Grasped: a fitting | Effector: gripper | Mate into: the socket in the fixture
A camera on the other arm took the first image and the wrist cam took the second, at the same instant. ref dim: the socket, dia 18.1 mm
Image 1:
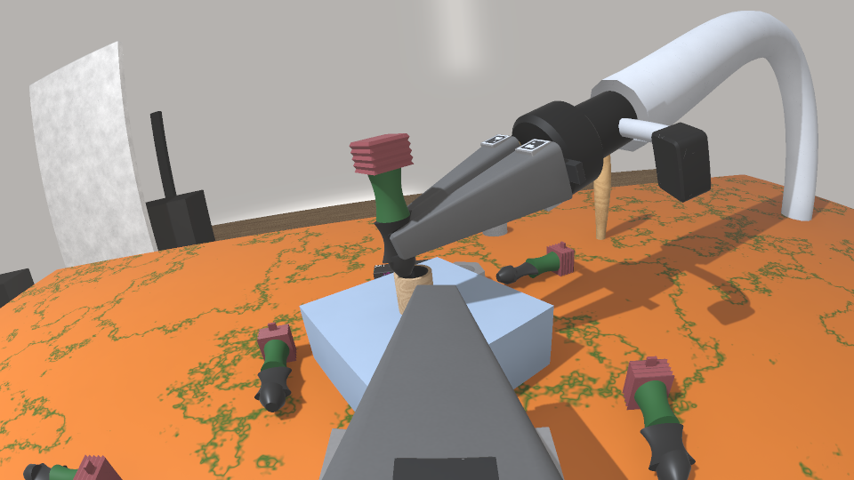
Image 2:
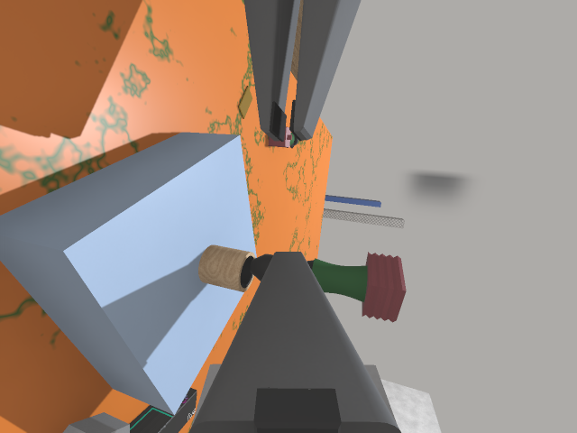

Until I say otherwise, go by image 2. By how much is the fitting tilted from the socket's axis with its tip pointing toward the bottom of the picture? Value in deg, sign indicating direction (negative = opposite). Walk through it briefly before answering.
Tip at x=252, y=265
50 mm back along its center line: x=335, y=278
If it were straight, that would be at x=334, y=283
The difference has a component of 4.2 px toward the top of the picture
At about 1.81 px/mm, that's 4.2 / 1.81 = 2.3 mm
Its rear end leans asin(2.3 / 50) = 3° that way, so its tip points toward the bottom of the picture
Answer: +3
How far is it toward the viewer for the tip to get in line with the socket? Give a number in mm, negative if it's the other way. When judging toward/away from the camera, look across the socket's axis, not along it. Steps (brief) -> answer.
Image 2: tip at x=252, y=265, socket at x=247, y=271
Image 1: tip at x=404, y=273, socket at x=412, y=271
Let g be the gap along the axis, d the offset away from image 2's camera, and s the offset downward in image 2
s ≈ -4.0 mm
In image 2 it looks 1.9 mm out along the axis: 0.93 g + 0.37 d + 0.01 s = 1.9
In image 1 it looks -5.1 mm across the axis (right is positive): -0.95 d + 0.3 s = -5.1
Solving: g = 0.5 mm, d = 4.1 mm
Answer: +4.1
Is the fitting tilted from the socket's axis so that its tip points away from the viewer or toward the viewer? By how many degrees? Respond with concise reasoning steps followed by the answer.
If it were straight, the fitting would be seen about 69° from end-on
It's seen about 72° from end-on
Its rear end leans 72 - 69 = 3° away from the viewer, so its tip points toward the viewer
Answer: Toward, 3°
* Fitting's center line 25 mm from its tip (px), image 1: x=397, y=236
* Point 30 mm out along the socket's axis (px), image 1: x=406, y=226
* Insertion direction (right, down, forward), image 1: [0.10, 0.94, 0.33]
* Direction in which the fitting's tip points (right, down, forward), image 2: [-0.97, -0.11, 0.23]
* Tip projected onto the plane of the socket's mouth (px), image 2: x=251, y=265
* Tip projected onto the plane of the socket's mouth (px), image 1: x=404, y=274
